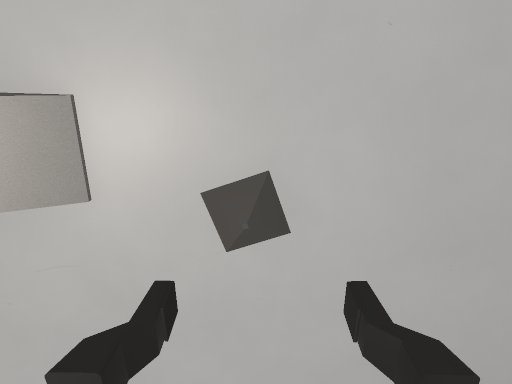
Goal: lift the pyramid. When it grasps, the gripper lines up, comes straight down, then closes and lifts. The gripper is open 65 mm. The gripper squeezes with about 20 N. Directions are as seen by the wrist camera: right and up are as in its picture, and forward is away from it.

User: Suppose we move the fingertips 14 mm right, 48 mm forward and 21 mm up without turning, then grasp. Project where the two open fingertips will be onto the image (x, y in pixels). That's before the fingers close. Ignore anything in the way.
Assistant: [224, 227] and [345, 227]

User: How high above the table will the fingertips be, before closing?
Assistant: 12 mm

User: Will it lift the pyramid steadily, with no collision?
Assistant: No

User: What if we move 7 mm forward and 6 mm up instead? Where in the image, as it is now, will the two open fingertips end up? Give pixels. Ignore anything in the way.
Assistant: [180, 274] and [339, 275]

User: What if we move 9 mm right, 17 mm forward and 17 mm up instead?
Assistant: [205, 245] and [354, 245]

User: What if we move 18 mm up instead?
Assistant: [176, 250] and [344, 250]

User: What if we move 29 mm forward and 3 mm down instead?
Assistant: [191, 283] and [328, 283]

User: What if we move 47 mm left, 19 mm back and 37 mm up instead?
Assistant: [22, 201] and [218, 201]

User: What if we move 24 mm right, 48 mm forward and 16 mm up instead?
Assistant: [242, 237] and [365, 238]
